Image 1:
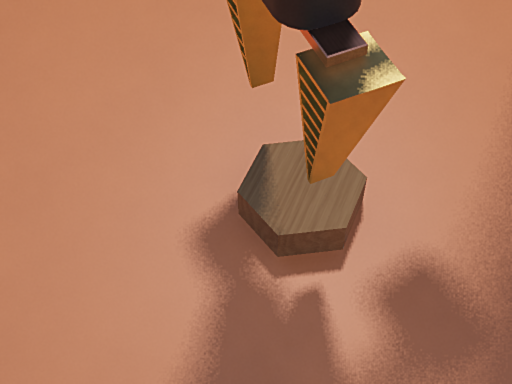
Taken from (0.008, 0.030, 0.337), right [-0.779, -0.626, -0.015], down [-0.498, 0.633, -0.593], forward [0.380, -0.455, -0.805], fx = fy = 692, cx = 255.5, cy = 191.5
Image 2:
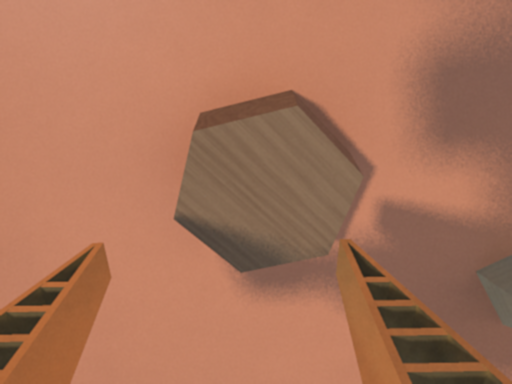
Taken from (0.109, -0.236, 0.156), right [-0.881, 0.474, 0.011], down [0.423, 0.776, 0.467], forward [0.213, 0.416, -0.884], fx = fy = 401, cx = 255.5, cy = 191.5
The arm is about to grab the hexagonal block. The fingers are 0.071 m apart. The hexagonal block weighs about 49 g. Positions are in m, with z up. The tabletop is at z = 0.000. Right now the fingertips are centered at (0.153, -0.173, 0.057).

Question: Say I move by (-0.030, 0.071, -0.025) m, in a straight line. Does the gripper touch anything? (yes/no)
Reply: no
